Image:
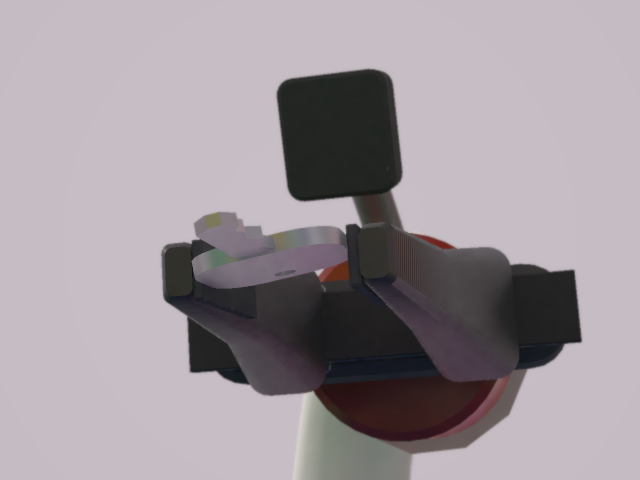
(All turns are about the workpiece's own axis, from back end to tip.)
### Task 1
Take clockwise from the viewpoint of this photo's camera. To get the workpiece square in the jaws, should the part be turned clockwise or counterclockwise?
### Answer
clockwise
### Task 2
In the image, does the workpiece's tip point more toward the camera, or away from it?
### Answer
toward
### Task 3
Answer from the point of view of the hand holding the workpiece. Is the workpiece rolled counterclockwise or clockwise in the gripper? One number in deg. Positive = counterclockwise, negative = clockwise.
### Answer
-8
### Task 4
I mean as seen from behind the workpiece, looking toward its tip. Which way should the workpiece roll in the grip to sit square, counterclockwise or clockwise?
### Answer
counterclockwise
